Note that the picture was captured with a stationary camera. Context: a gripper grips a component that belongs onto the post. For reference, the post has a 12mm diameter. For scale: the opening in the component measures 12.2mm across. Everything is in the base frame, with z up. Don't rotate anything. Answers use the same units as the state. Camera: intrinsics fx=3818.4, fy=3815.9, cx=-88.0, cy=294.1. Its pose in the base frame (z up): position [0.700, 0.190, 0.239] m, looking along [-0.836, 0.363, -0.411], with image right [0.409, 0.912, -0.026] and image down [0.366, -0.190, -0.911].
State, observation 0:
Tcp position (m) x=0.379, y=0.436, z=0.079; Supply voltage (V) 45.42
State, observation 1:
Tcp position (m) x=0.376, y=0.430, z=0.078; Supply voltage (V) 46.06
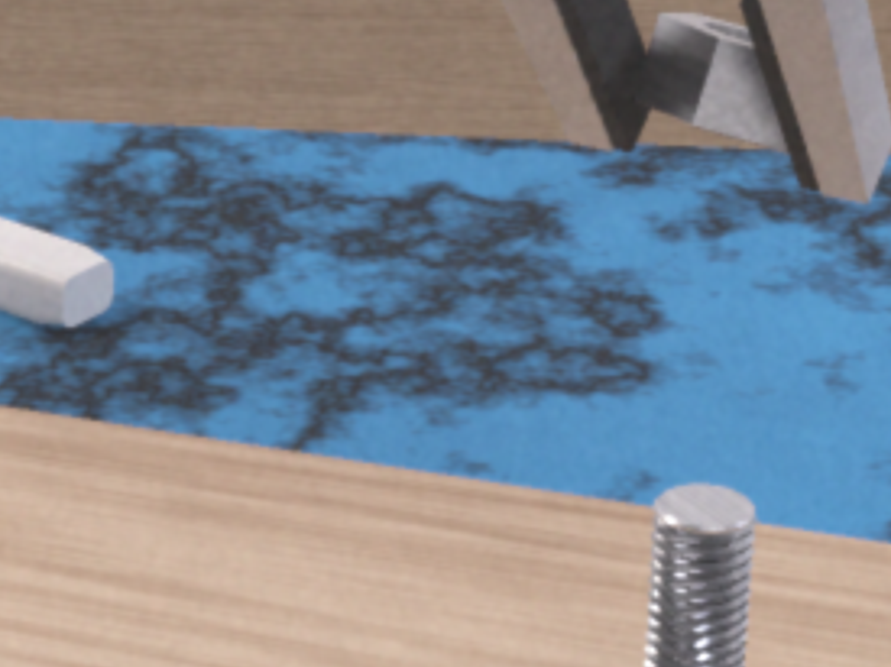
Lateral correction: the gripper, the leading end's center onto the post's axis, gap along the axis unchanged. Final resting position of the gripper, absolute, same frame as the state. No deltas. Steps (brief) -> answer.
Now at x=0.376, y=0.430, z=0.078
Move by x=0.000, y=0.001, z=0.000
x: 0.376 + 0.000 = 0.376
y: 0.430 + 0.001 = 0.431
z: 0.078 + 0.000 = 0.078
Answer: x=0.376, y=0.431, z=0.078

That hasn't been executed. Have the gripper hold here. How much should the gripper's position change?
x=0.000, y=0.000, z=0.000
